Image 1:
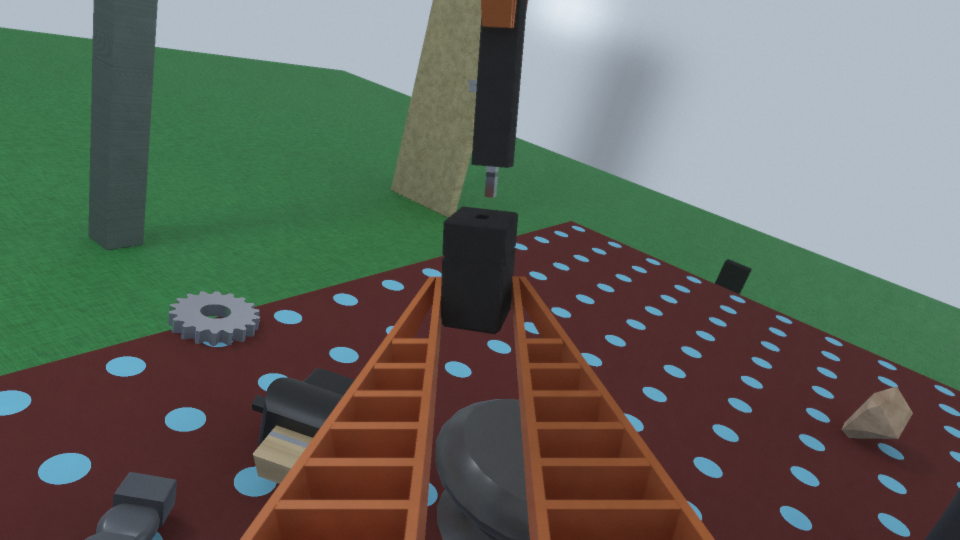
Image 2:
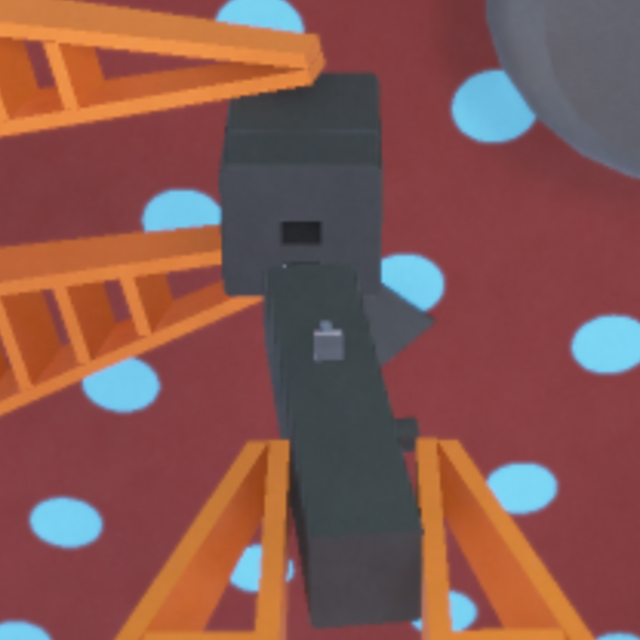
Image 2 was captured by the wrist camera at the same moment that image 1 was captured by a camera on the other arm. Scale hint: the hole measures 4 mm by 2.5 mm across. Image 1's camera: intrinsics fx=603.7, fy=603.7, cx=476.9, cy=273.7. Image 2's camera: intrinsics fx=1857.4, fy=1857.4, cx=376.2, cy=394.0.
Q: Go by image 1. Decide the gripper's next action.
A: Swing the grasped component's rear end 7° closer to the camera, pivoting on its tip. Move the grasped component 2 mm left. Then guide it straight in.
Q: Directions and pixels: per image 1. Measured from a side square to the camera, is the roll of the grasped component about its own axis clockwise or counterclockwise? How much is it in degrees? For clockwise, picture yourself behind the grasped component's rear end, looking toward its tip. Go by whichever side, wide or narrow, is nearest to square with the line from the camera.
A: Can't tell exactly from this view: somewhere between 31° clockwise and 0°. I'd look again from closer, or from another side.
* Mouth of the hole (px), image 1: [482, 216]
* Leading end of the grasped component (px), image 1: [490, 196]
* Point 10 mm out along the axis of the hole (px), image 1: [484, 173]
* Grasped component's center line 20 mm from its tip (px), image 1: [497, 106]
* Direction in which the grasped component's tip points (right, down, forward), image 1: [-0.07, 0.97, 0.23]
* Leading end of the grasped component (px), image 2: [301, 270]
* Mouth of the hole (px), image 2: [301, 234]
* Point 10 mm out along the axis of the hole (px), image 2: [299, 280]
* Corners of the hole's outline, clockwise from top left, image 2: [280, 222], [321, 222], [321, 245], [281, 245]
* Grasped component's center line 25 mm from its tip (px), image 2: [329, 400]
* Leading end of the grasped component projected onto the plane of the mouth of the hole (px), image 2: [302, 248]
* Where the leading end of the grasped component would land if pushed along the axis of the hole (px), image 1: [489, 217]
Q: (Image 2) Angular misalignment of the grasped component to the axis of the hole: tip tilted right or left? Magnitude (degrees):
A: 7° left
